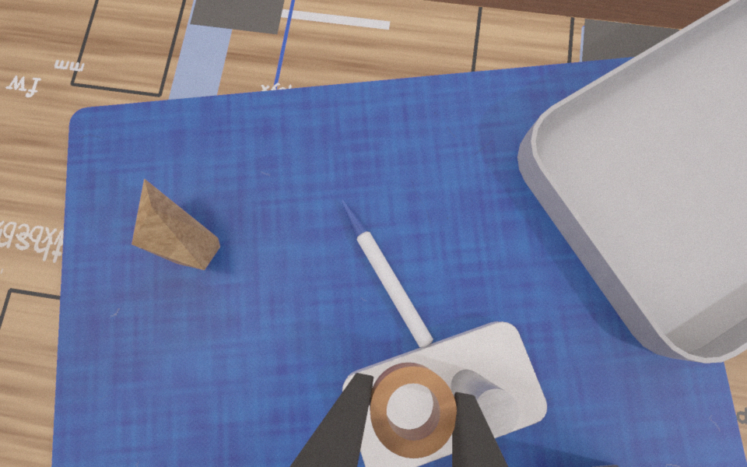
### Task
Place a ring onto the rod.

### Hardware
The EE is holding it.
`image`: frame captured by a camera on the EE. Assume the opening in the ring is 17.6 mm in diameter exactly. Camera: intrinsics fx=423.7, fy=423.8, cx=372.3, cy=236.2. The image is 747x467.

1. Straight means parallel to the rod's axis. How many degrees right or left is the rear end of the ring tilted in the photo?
3.2° right.

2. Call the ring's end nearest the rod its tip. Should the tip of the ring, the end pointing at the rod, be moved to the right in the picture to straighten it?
Yes

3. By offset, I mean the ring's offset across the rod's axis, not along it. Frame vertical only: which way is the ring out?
Toward the top

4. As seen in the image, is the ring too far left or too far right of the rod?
Too far left

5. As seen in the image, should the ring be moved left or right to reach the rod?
Right
